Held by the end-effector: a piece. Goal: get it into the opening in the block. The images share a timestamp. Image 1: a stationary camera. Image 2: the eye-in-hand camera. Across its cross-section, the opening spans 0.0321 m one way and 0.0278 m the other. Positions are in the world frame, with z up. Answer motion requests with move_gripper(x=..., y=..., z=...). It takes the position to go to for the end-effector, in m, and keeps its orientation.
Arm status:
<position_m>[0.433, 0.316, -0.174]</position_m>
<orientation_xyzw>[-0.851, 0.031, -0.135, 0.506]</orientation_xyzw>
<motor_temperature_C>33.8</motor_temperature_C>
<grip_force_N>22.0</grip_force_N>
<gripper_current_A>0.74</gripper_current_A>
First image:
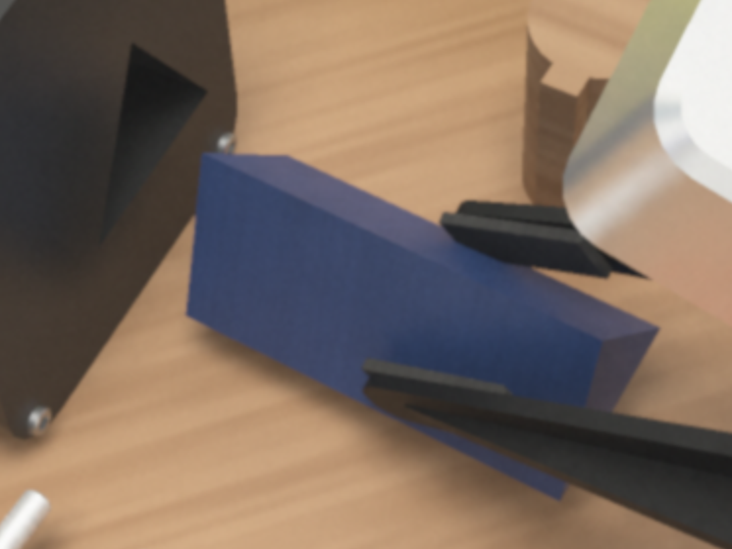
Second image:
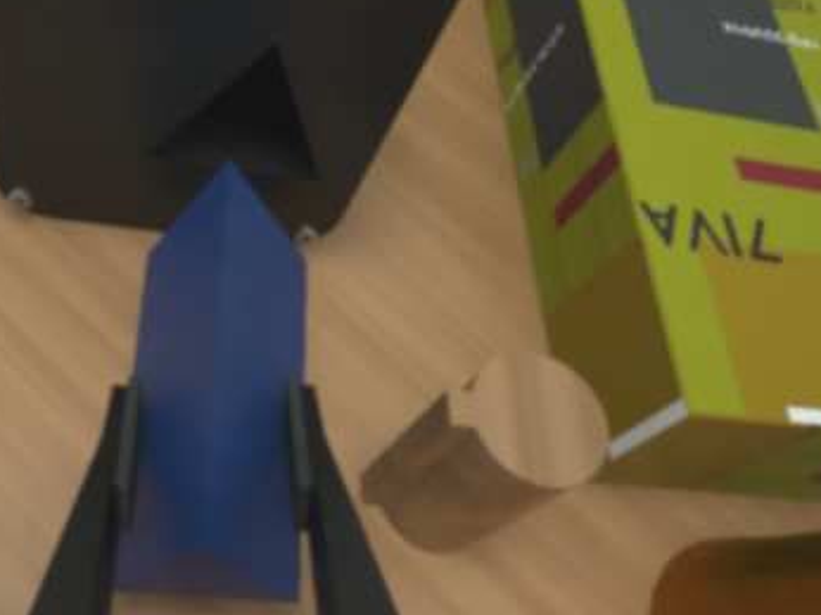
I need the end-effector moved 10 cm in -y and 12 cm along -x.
move_gripper(x=0.313, y=0.216, z=-0.174)
